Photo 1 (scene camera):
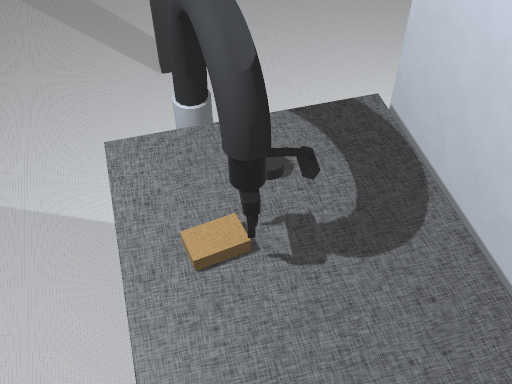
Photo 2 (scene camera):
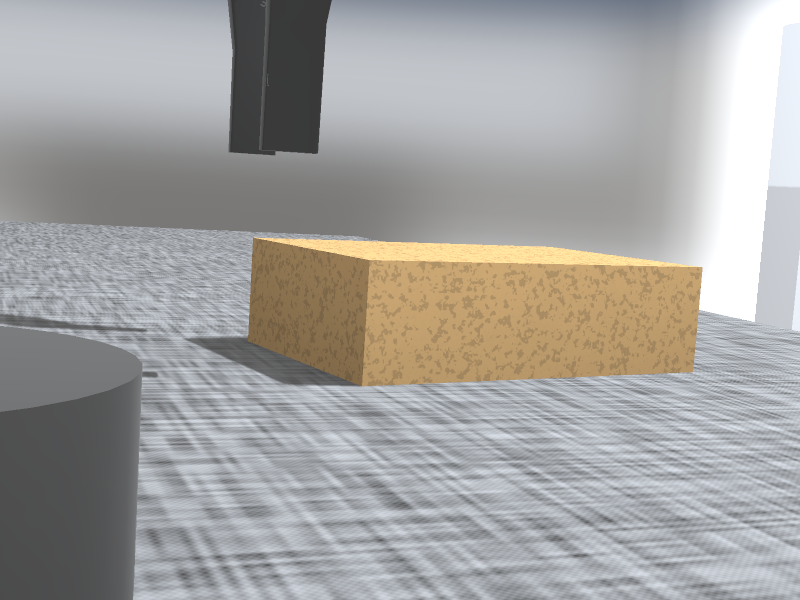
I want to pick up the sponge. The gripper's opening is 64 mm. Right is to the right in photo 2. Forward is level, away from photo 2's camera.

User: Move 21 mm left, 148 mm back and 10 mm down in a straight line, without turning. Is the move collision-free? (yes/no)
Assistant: yes
